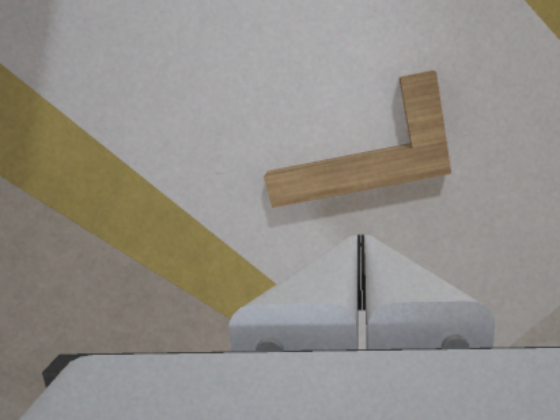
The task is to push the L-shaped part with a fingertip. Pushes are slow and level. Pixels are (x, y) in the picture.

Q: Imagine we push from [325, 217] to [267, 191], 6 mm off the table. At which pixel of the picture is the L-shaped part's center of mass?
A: [374, 155]

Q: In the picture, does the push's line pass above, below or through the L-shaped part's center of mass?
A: Below it

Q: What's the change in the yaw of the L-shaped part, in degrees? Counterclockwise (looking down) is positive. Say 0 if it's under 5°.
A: -9
